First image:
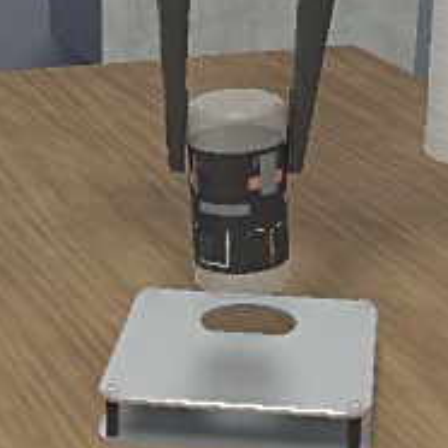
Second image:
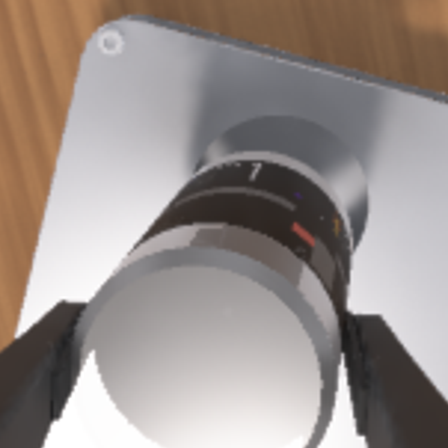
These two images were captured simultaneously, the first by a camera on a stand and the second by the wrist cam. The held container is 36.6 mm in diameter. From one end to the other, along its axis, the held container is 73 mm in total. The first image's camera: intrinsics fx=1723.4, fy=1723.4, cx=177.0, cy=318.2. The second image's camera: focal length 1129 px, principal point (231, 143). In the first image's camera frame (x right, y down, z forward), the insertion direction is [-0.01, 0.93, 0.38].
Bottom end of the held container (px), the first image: (242, 283)
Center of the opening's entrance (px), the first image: (248, 321)
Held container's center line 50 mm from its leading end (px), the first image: (237, 159)
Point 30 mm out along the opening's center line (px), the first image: (251, 249)
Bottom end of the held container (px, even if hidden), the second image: (259, 240)
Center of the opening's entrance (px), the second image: (278, 204)
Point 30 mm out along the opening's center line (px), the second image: (274, 241)
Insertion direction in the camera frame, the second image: [0.06, -0.17, 0.98]
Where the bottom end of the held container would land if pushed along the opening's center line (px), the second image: (262, 219)
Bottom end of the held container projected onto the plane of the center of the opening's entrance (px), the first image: (241, 324)

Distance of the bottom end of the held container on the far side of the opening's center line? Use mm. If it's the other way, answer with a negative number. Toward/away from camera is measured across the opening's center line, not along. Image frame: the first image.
-4

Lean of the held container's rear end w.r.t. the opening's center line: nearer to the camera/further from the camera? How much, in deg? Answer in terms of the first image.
Nearer, 1 degree

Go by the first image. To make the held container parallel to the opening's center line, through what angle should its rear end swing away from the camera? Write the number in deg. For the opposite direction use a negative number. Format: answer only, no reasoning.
1

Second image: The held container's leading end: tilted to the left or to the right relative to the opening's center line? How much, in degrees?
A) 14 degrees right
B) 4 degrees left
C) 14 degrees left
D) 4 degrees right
D

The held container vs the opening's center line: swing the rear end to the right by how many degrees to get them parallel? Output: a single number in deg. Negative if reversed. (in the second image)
4
